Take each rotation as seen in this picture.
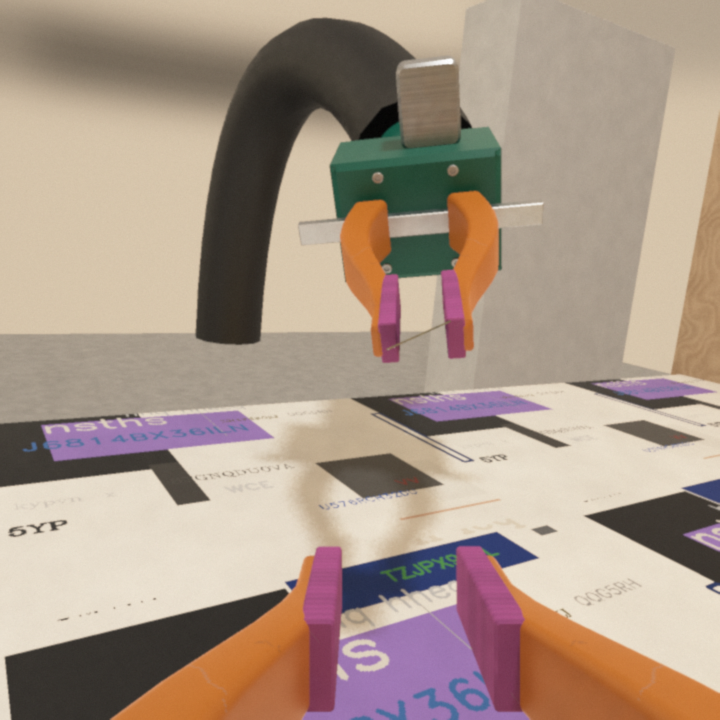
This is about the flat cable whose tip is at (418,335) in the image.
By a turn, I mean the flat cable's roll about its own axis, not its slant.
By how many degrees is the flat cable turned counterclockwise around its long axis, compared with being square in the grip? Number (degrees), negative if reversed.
+20
